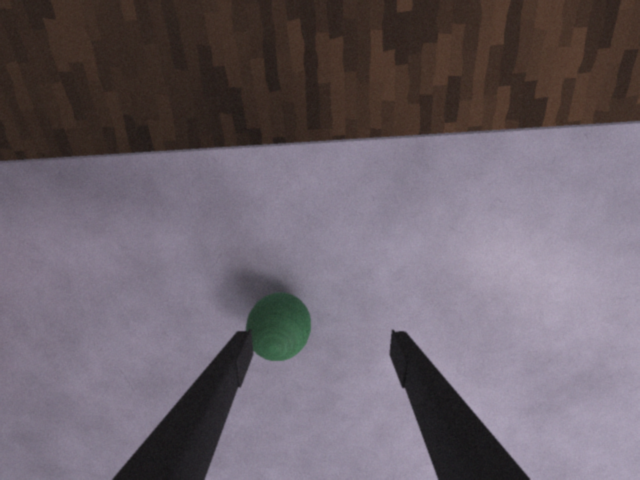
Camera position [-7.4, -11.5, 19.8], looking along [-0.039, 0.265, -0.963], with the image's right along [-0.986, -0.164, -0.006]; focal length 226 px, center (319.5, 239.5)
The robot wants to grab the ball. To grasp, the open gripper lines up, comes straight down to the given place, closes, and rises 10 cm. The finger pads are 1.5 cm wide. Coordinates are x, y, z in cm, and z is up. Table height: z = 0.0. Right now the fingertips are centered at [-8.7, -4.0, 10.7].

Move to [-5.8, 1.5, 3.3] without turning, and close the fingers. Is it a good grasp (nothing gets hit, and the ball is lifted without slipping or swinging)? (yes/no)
yes
